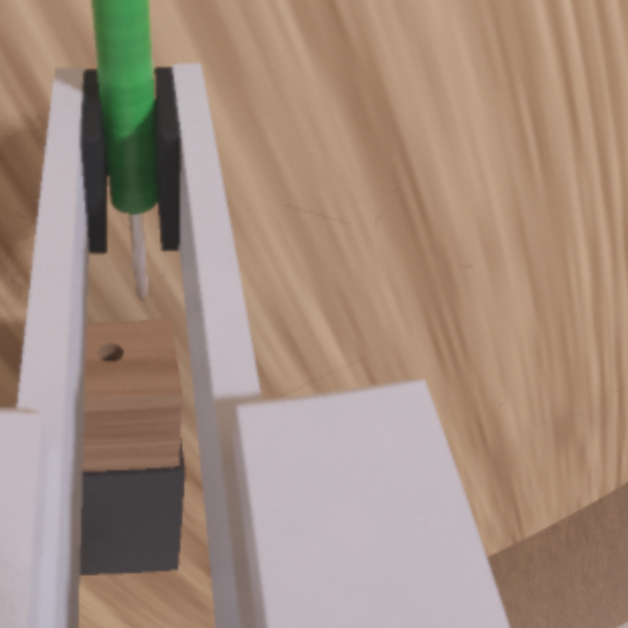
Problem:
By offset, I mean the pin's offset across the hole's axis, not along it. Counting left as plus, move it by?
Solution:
5.1 mm

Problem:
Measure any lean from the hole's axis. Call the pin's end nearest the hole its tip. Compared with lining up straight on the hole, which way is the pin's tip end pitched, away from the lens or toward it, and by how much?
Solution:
Away from the lens, 8°

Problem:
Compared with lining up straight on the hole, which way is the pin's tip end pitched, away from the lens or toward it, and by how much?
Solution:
Away from the lens, 8°

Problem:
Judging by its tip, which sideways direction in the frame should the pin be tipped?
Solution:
Left

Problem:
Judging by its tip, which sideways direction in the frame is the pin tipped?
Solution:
Right

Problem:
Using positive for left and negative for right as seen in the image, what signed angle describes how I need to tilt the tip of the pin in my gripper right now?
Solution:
3°
